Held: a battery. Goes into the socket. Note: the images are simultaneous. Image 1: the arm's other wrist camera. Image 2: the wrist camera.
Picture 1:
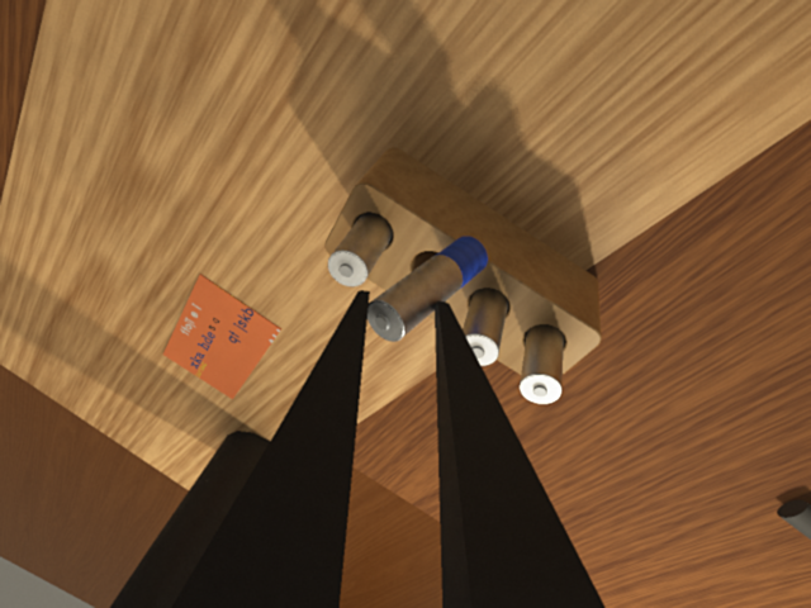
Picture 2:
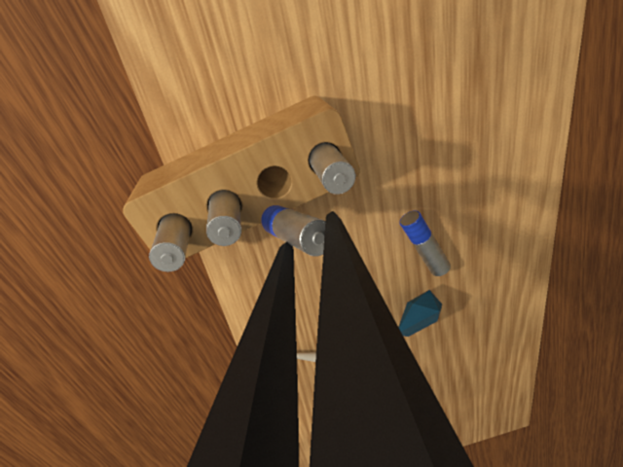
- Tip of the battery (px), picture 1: (470, 254)
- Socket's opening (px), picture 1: (431, 269)
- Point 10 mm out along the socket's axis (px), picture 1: (425, 284)
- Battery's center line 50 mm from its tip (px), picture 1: (384, 321)
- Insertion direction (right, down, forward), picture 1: [0.27, -0.57, 0.78]
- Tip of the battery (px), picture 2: (275, 219)
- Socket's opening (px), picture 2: (274, 182)
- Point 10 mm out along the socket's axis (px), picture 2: (276, 190)
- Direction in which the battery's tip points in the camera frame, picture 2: [-0.41, -0.17, 0.90]
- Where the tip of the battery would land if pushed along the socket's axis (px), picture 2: (274, 217)
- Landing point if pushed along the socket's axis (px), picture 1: (471, 250)
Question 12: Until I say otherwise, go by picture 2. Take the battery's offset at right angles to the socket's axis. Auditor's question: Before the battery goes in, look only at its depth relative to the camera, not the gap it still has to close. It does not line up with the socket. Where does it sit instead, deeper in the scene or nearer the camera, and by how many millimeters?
Deeper in the scene, 17.6 mm
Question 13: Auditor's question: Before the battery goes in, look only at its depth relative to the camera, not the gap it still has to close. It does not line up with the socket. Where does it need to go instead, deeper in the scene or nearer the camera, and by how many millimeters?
Nearer the camera, 17.6 mm
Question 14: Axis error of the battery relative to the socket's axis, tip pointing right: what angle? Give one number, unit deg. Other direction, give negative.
-16.6
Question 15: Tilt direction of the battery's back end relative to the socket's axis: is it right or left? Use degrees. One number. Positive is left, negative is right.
-16.6
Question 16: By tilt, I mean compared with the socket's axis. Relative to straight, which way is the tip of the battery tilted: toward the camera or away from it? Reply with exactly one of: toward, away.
away
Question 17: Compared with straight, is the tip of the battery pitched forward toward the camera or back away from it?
The tip is pitched back away from the camera.
